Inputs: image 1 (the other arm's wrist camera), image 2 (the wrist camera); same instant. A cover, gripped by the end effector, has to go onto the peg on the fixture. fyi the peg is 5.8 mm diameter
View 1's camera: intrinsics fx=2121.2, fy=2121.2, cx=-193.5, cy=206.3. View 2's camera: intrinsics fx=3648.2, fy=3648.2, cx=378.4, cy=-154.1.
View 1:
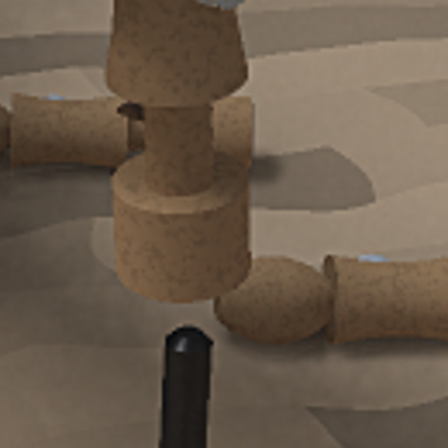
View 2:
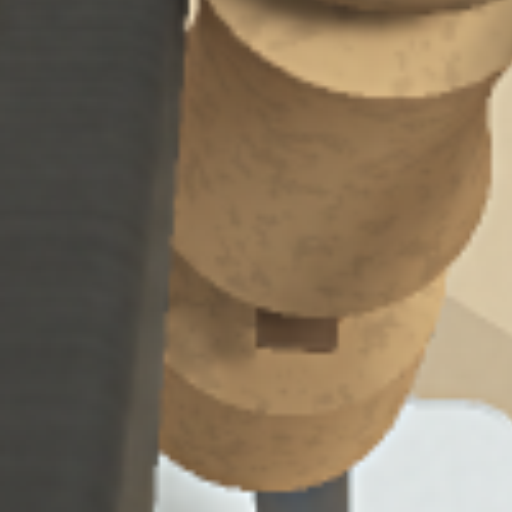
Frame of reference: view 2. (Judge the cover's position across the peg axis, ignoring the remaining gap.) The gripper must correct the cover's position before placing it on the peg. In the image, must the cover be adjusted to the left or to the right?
To the right

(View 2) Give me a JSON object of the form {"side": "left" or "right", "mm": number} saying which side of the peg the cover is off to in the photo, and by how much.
{"side": "left", "mm": 2}

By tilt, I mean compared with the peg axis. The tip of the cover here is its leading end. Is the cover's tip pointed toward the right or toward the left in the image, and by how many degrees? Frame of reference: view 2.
Toward the left, 7.0°

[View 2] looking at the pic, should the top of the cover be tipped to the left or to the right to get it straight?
left

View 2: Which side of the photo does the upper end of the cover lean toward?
The right.

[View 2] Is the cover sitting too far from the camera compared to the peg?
No

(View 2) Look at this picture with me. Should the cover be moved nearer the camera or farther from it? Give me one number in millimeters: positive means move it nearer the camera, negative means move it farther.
-2 mm
